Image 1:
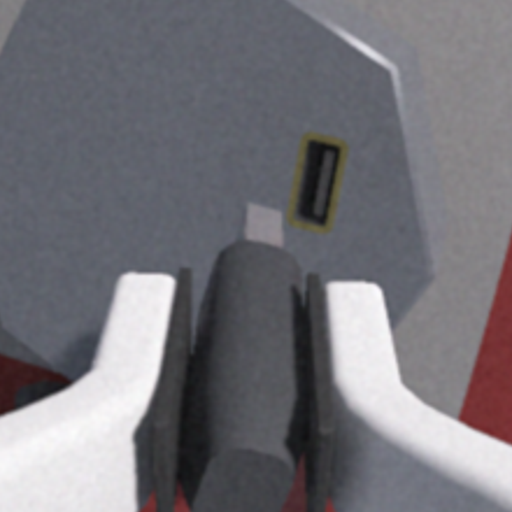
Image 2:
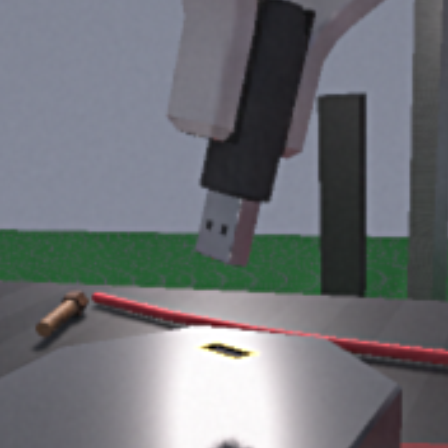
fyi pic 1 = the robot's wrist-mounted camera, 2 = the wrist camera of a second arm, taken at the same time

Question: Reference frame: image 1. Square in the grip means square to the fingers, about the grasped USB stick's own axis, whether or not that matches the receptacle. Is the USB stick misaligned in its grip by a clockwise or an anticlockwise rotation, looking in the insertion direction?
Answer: Clockwise

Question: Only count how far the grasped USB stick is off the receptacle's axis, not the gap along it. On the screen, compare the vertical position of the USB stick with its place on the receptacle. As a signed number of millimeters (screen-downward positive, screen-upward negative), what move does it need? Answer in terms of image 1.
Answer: -4 mm

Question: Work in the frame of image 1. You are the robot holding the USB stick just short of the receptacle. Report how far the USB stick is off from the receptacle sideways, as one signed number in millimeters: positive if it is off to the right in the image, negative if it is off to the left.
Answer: -4 mm

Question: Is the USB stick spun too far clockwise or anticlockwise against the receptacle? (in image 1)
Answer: clockwise

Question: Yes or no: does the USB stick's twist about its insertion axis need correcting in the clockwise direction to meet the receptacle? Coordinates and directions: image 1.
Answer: No

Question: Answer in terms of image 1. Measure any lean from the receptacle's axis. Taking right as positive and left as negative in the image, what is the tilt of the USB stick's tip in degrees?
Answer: -15°

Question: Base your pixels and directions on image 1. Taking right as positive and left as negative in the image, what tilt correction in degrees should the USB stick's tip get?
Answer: 15°

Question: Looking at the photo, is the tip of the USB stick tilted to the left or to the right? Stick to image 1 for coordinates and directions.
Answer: To the left.

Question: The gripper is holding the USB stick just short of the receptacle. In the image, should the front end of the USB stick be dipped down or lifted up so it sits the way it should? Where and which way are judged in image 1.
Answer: down
